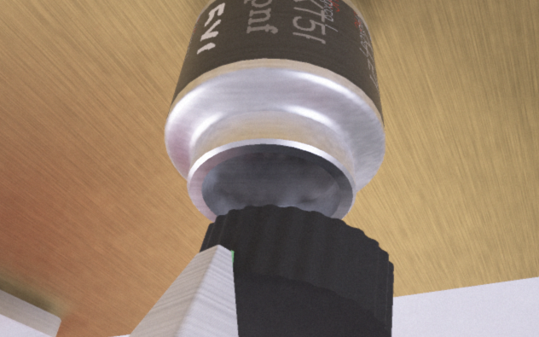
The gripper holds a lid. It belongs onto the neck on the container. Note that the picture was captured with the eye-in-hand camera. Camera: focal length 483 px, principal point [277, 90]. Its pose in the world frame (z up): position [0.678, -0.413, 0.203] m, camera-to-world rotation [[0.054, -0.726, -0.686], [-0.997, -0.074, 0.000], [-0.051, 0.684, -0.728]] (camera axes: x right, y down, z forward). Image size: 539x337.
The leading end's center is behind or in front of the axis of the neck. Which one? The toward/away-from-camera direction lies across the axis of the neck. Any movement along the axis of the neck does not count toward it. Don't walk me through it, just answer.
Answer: behind

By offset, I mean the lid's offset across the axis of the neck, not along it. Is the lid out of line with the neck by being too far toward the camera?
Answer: No

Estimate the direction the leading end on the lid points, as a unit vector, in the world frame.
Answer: [0.03, -0.15, -0.99]

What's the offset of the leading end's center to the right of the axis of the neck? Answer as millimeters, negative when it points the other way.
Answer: 8

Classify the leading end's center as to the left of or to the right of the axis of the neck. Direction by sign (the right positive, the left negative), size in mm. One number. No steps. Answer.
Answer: 8

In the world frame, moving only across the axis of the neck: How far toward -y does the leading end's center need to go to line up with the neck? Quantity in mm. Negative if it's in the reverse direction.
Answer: -8

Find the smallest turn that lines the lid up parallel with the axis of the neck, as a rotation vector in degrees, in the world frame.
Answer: [9, 1, 0]

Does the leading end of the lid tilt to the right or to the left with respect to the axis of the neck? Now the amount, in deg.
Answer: right, 9°

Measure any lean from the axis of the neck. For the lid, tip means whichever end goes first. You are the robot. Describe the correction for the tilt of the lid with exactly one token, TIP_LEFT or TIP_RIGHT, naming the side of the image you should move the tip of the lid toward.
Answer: TIP_LEFT

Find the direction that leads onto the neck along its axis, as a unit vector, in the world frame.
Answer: [0.00, 0.00, -1.00]

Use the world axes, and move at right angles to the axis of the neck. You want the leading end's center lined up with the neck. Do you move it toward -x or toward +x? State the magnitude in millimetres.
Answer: +x, 13 mm
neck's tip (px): [270, 197]
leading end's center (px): [296, 259]
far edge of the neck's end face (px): [270, 239]
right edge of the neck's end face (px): [352, 201]
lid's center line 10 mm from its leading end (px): [289, 296]
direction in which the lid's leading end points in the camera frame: [0.21, -0.68, 0.70]
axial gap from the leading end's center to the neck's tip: 10 mm
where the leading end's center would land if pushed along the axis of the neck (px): [297, 226]
